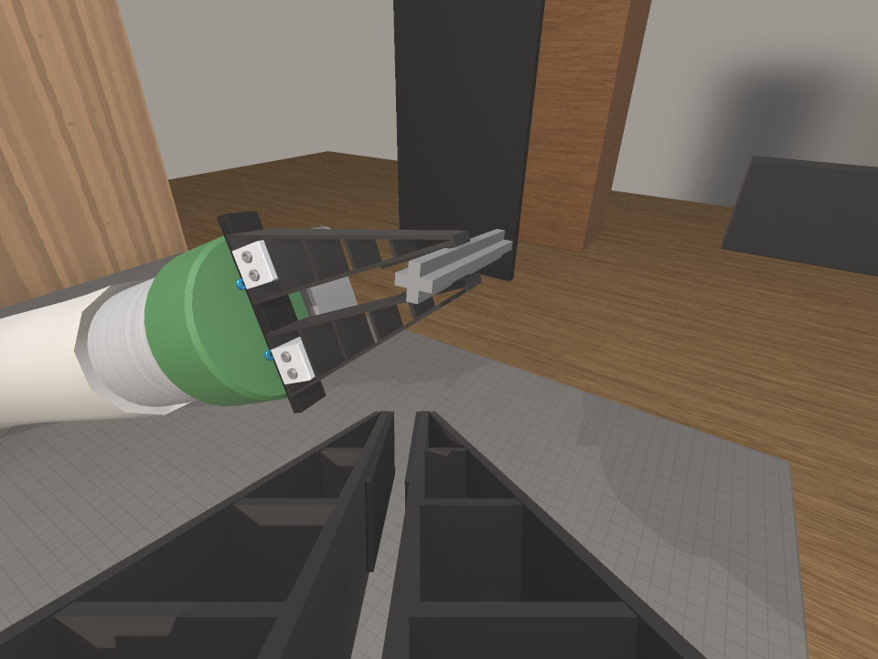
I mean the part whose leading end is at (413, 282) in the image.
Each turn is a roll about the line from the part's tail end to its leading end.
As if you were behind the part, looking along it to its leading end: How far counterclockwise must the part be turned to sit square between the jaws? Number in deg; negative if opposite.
-24
